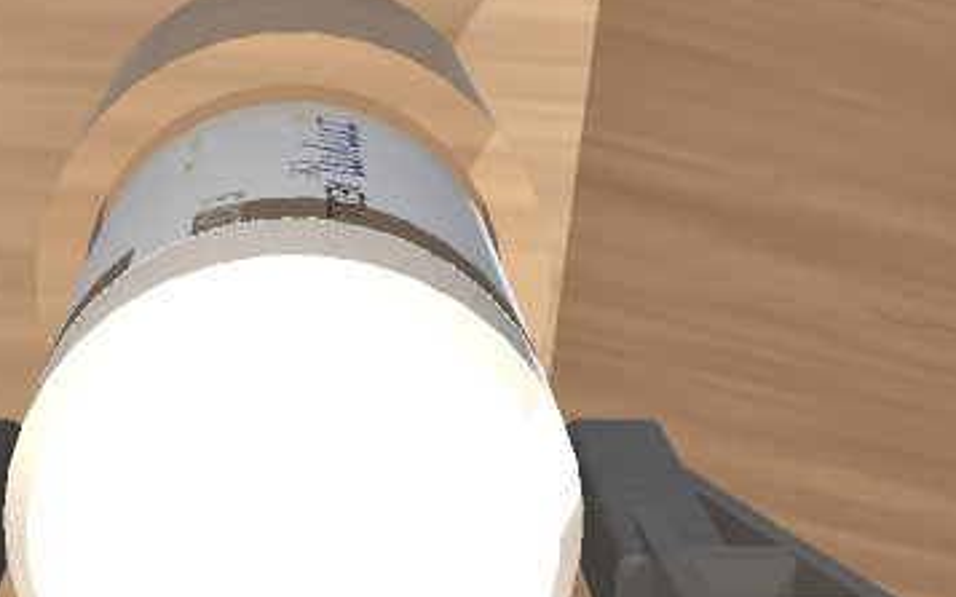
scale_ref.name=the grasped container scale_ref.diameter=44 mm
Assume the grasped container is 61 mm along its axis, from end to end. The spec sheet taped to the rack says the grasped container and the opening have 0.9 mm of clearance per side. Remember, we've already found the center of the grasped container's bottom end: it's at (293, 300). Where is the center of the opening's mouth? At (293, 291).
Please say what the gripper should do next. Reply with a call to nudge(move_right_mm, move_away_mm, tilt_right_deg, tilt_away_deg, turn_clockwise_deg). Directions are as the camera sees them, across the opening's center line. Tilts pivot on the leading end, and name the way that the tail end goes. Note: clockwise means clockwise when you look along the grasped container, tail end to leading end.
nudge(0.0, 0.0, 0, 0, 0)
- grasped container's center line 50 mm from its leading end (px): (293, 486)
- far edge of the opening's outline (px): (293, 482)
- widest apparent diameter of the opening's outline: 416 px
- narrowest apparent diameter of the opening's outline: 396 px
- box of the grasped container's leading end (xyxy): [109, 118, 478, 470]
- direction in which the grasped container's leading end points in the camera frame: [0.00, -0.35, 0.94]
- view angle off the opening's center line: 17°

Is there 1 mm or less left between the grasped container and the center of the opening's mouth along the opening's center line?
no
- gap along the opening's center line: 3.3 mm
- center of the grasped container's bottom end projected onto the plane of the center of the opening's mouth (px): (293, 291)
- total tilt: 0°
